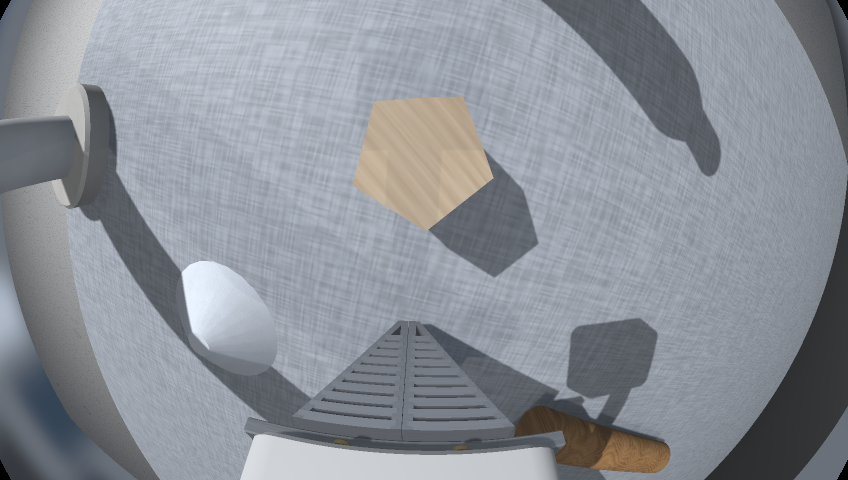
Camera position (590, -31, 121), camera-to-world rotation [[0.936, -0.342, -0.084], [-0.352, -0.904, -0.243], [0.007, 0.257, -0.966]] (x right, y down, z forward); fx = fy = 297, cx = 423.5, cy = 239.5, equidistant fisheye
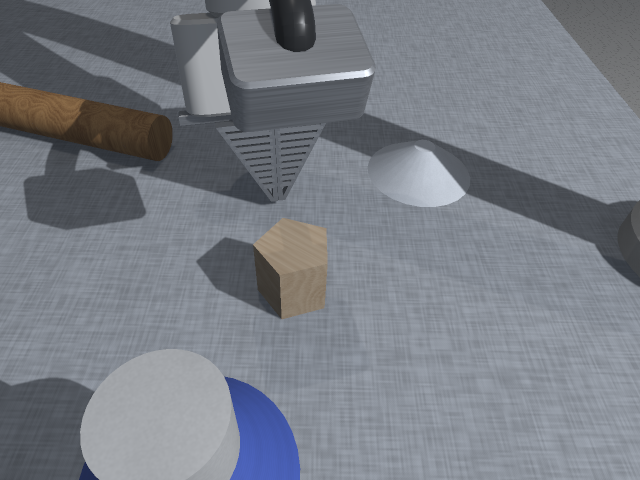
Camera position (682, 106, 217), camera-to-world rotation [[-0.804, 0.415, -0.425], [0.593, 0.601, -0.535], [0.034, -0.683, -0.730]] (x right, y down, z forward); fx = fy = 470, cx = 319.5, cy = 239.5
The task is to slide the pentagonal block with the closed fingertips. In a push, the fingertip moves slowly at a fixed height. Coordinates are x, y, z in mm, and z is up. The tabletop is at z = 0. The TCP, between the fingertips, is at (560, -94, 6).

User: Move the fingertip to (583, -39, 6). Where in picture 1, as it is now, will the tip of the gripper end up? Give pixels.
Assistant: (411, 190)

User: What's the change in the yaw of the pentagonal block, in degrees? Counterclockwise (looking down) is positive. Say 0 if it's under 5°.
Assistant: 0

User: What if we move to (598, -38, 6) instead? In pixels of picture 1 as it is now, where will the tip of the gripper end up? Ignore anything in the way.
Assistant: (446, 174)
